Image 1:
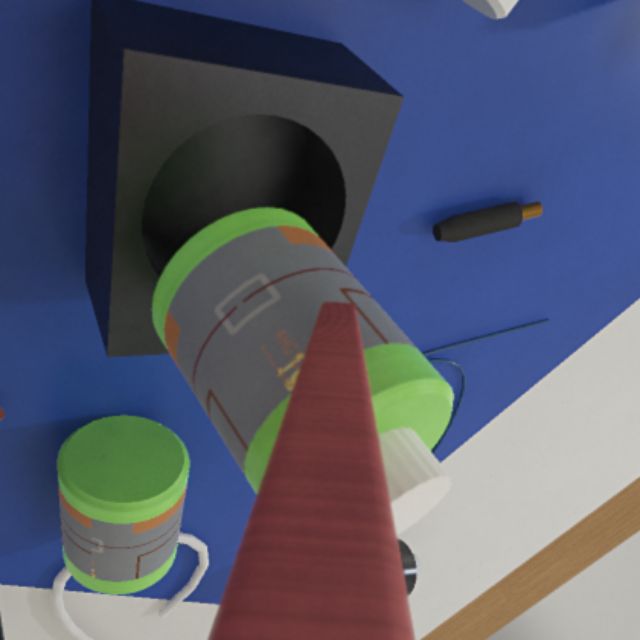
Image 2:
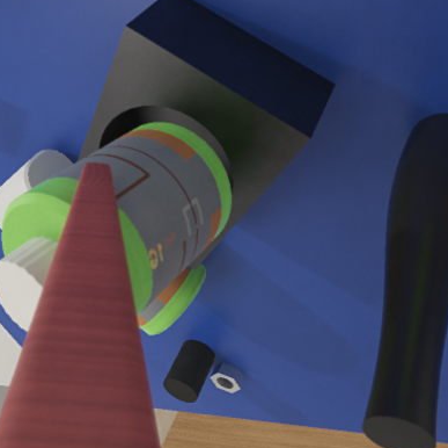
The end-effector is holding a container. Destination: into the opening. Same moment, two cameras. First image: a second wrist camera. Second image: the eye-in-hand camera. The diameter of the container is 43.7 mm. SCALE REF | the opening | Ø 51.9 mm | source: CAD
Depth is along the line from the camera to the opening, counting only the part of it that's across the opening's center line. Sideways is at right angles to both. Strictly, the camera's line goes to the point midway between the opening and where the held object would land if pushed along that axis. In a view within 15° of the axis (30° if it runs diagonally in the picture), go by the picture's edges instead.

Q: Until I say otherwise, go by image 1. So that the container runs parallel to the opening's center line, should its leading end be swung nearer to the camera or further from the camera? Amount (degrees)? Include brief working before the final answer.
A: If it were straight, the container would be seen about 40° from end-on
It's seen about 49° from end-on
Its rear end leans 49 - 40 = 9° further from the camera, so its leading end points nearer to the camera
So: further, 9°

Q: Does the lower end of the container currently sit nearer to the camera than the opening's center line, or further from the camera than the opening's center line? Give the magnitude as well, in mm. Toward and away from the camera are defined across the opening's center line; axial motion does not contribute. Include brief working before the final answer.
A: Image 1: leading end at (236, 283), opening at (249, 223)
Image 2: leading end at (171, 186), opening at (161, 173)
Let g be the gap along the axis, d the offset away from image 1's camera, and s the offset to the right in image 1
s ≈ -10.1 mm
In image 1 it looks 9.9 mm out along the axis: 0.58 g + 0.81 d + 0.04 s = 9.9
In image 2 it looks 1.4 mm out along the axis: 0.67 g - 0.55 d + 0.5 s = 1.4
Solving: g = 12.6 mm, d = 3.7 mm
So: further, 3.7 mm

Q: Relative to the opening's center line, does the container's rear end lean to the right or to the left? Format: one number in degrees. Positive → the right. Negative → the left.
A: 6

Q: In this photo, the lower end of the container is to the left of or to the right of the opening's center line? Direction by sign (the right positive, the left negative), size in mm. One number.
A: -10.1
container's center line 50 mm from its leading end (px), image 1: (351, 440)
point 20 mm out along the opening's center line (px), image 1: (278, 269)
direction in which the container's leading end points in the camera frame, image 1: [-0.53, -0.73, 0.44]
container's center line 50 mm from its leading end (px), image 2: (72, 261)
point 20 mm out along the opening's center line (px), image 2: (136, 205)
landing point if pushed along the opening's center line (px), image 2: (186, 165)
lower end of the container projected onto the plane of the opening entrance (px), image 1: (220, 254)
